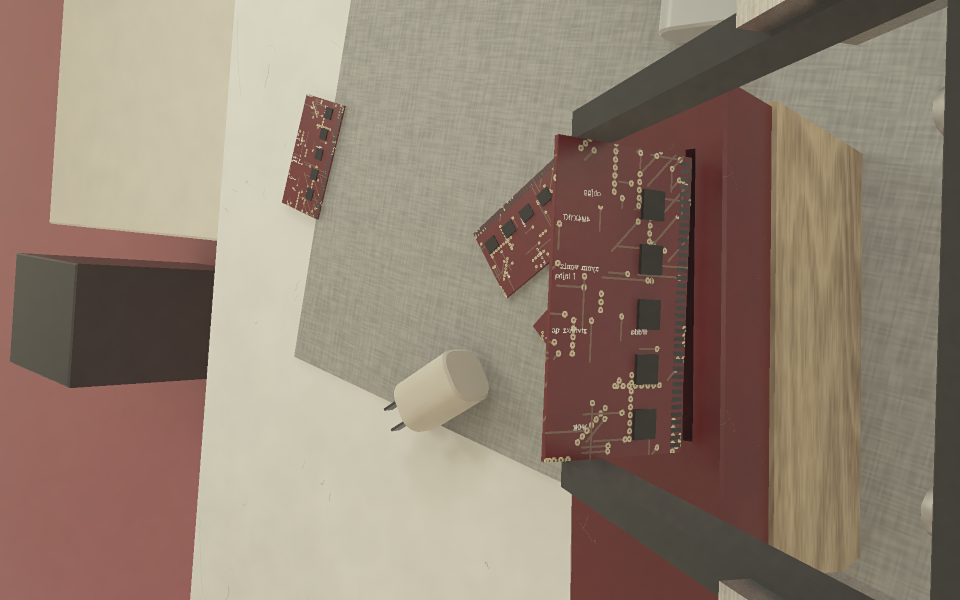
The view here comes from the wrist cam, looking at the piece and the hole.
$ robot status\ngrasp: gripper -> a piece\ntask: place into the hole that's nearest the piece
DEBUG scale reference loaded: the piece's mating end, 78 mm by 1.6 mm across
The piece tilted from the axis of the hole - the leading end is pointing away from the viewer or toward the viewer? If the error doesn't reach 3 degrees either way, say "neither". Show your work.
If it were straight, the piece would be seen about 25° from end-on
It's seen about 46° from end-on
Its rear end leans 46 - 25 = 21° away from the viewer, so its leading end points toward the viewer
Answer: toward
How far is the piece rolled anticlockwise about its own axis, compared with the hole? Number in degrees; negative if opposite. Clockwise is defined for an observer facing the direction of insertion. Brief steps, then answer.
Across its leading end, its midline runs from [679, 445] to [690, 164]
Matched to the hole, that would run from [681, 445] to [688, 165]
So it's rolled about 1° clockwise
Answer: -1
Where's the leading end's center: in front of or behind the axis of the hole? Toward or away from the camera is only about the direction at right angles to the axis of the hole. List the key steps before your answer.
Leading end at [684, 304], hole at [689, 294]
Gap along the axis ≈ 4.7 mm
Pushed straight in, it lands at [692, 304]
Its miss has a component of 3.8 px toward the viewer
Scale that way ≈ 3.46 px/mm
Offset = 3.8 / 3.46 = 1.1 mm
Answer: in front
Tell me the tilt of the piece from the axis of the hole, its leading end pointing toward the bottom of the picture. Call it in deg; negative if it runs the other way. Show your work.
Leading end at [684, 304]
30 mm back along its center line: [594, 300]
If it were straight, that would be at [628, 303]
The difference has a component of 1.5 px toward the top of the picture
At about 4.15 px/mm, that's 1.5 / 4.15 = 0.4 mm
Its rear end leans asin(0.4 / 30) = 1° that way, so its leading end points toward the bottom of the picture
Answer: 1
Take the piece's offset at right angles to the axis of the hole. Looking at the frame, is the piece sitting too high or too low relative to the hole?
Too low
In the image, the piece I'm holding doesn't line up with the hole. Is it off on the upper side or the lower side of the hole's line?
lower
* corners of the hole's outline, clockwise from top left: [685, 151], [695, 150], [692, 439], [682, 438]
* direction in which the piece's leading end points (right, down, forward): [0.87, 0.04, 0.49]
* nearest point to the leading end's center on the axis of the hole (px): [681, 294]
